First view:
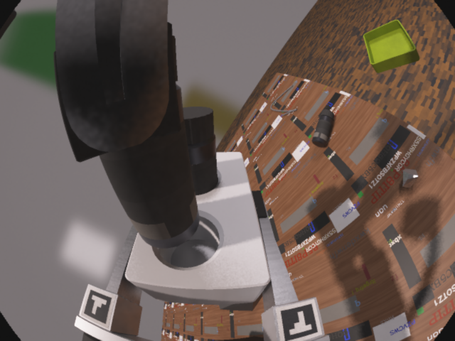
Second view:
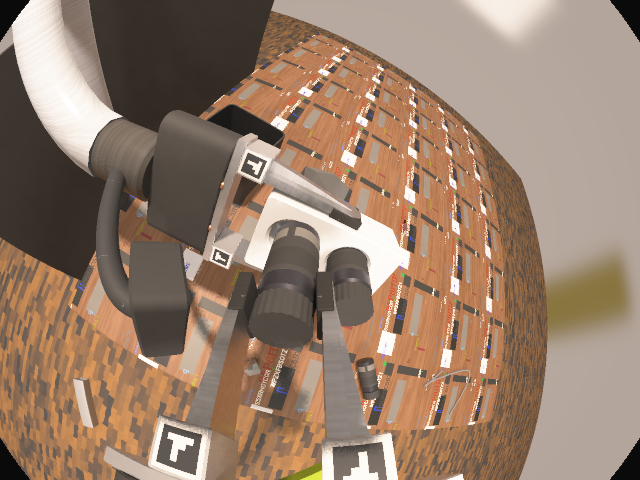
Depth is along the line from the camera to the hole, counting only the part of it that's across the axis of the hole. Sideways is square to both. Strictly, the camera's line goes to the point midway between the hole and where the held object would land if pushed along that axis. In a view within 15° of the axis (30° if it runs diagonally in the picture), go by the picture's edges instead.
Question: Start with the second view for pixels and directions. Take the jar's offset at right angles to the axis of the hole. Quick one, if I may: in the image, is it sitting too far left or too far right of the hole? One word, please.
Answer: right
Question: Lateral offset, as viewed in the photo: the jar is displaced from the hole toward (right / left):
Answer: Right
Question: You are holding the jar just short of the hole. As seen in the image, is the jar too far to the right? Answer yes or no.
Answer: Yes
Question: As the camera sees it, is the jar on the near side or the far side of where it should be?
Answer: the near side
